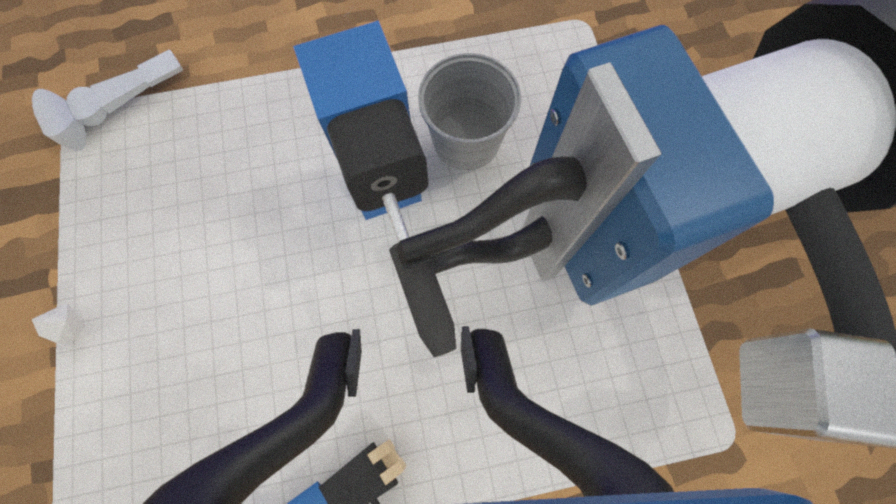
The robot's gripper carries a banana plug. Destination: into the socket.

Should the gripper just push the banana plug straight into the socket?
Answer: Yes. It's lined up and straight, so guide it straight in.
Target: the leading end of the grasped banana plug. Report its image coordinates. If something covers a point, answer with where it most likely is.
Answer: [387, 195]
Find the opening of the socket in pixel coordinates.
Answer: [384, 183]
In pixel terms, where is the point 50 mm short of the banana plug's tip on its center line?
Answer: [441, 343]
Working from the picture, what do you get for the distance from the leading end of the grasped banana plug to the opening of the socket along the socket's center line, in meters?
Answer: 0.0042 m
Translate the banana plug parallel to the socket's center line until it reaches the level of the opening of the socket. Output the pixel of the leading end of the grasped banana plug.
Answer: [383, 183]
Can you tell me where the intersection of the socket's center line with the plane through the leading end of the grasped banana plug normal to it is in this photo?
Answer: [388, 194]
